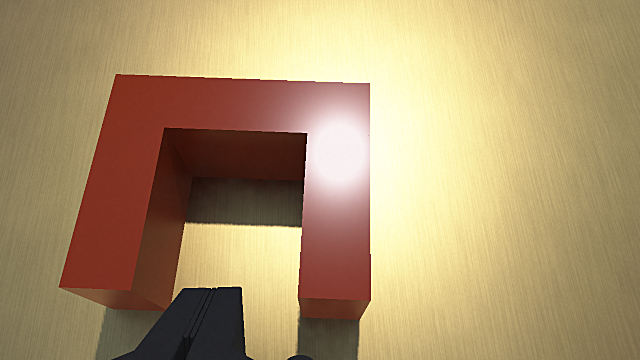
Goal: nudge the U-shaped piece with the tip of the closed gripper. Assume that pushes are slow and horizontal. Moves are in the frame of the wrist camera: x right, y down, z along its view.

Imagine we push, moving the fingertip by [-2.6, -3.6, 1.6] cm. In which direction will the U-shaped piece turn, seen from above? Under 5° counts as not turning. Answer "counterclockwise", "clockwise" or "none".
clockwise
